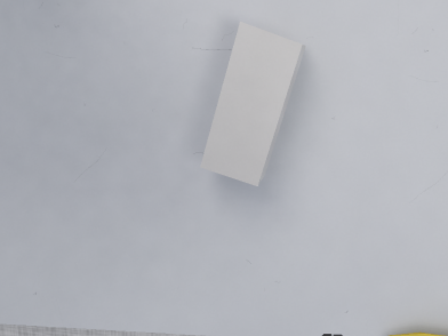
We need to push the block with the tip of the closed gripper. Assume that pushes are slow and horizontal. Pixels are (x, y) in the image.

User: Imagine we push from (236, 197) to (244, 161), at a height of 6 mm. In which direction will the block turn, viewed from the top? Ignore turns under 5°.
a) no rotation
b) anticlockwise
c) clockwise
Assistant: a

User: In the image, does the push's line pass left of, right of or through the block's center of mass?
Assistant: Through it
